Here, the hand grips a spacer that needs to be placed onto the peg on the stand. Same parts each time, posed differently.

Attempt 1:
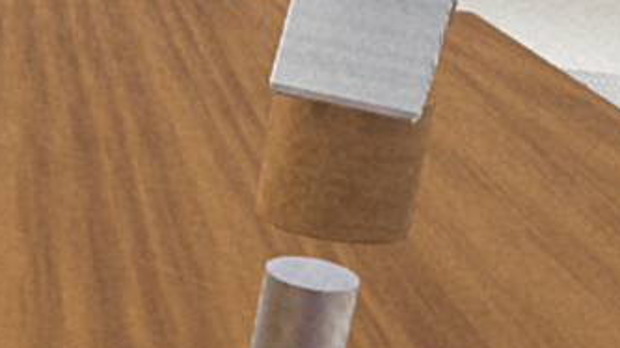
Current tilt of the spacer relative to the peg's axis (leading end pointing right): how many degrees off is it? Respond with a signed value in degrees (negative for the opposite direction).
2
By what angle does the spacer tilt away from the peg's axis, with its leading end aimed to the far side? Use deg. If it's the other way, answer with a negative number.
-2
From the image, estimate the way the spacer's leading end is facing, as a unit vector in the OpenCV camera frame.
[-0.09, 0.93, 0.35]
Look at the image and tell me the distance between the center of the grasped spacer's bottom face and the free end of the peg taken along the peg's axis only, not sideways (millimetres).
11.4 mm

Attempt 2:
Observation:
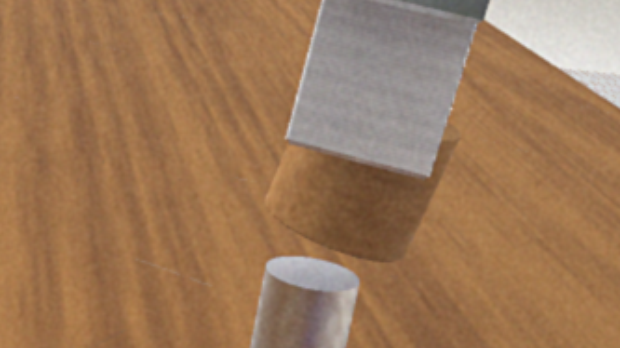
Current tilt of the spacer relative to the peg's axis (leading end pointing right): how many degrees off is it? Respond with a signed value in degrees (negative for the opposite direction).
-11
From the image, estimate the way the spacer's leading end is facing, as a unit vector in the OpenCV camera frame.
[-0.30, 0.86, 0.42]
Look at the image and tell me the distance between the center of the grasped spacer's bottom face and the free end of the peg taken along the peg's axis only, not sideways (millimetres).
8.2 mm

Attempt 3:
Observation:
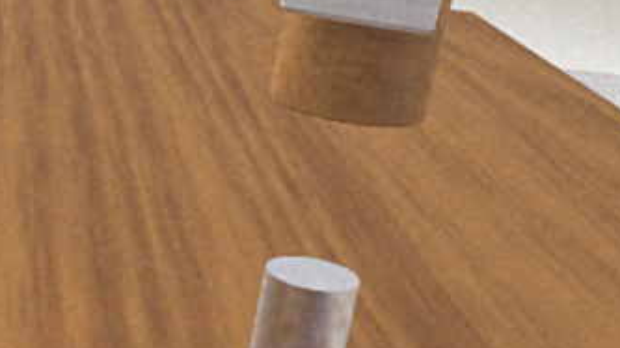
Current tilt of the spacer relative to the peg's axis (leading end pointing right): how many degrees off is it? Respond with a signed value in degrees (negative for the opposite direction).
0
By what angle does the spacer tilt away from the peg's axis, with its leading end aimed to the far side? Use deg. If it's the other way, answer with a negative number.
0
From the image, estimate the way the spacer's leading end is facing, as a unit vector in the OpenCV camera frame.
[-0.11, 0.91, 0.40]
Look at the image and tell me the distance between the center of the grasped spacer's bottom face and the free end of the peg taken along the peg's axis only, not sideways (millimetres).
28.9 mm

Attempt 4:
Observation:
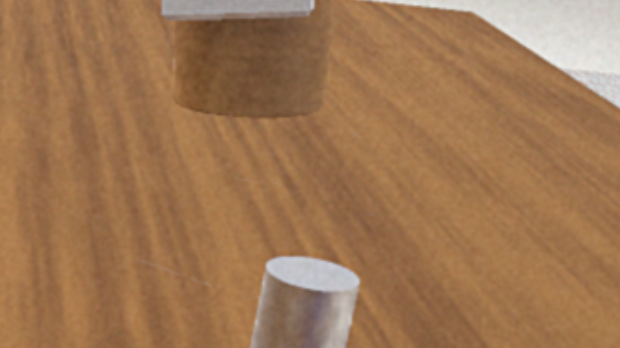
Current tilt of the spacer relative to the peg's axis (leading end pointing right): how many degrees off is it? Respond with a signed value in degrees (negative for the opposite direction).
6
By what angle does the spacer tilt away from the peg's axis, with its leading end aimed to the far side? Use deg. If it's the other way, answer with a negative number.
-1
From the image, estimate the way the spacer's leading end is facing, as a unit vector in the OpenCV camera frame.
[-0.01, 0.93, 0.36]
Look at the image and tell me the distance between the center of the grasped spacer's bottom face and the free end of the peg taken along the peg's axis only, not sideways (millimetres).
26.7 mm
